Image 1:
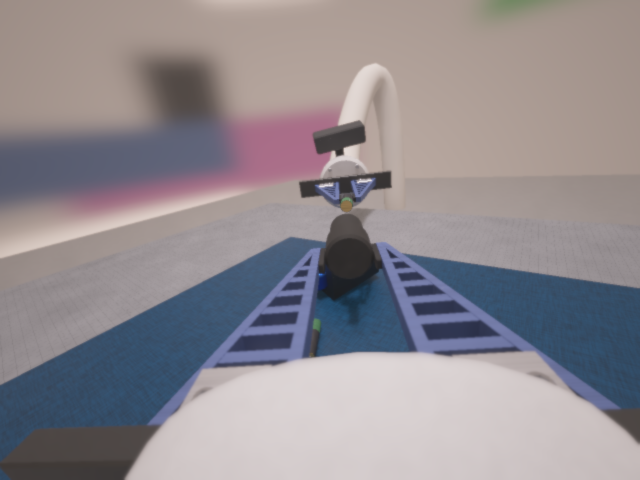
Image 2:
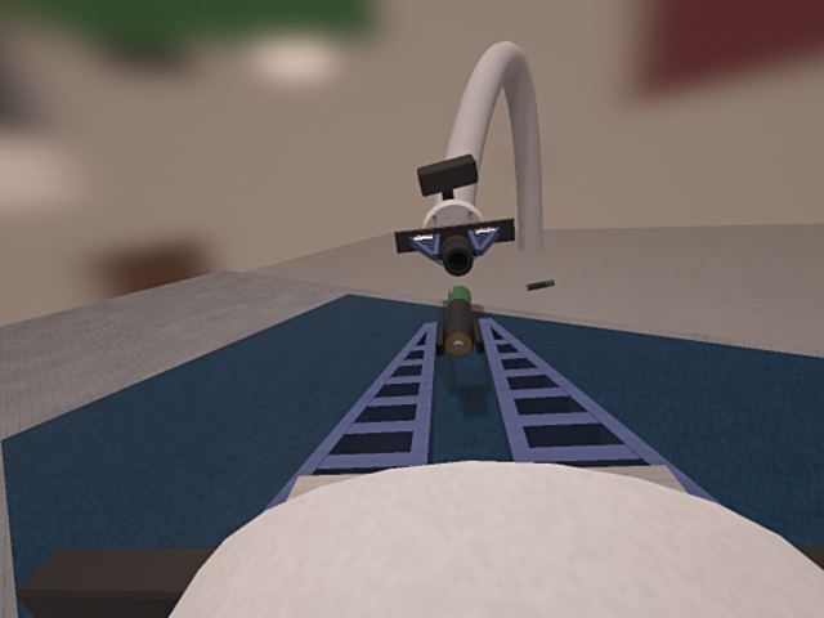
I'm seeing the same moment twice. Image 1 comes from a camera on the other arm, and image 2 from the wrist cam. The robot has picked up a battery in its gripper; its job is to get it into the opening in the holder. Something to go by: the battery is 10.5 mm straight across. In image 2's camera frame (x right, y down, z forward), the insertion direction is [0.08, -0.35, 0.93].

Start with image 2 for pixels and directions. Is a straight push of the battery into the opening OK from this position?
No. Swing the battery's back end 2° to the right and 5° toward the top of the picture, pivoting on its leading end. Move the battery 2 mm to the right and 2 mm toward the top of the picture. Then push it straight in.
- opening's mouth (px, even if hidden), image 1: [346, 229]
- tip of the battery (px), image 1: [346, 206]
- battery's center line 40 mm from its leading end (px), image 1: [347, 199]
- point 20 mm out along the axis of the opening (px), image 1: [345, 219]
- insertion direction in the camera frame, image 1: [-0.05, 0.36, -0.93]
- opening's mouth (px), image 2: [458, 262]
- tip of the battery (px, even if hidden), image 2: [459, 295]
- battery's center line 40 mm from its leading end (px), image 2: [458, 339]
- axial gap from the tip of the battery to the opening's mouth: 63 mm
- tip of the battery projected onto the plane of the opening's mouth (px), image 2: [455, 265]
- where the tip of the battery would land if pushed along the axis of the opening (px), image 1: [349, 231]

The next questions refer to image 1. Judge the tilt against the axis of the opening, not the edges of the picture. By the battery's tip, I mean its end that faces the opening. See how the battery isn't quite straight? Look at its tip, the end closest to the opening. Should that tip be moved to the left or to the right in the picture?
Right

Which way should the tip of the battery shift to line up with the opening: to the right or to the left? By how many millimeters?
left, 2 mm

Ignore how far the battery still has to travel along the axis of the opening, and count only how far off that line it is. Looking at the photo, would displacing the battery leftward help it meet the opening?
Yes
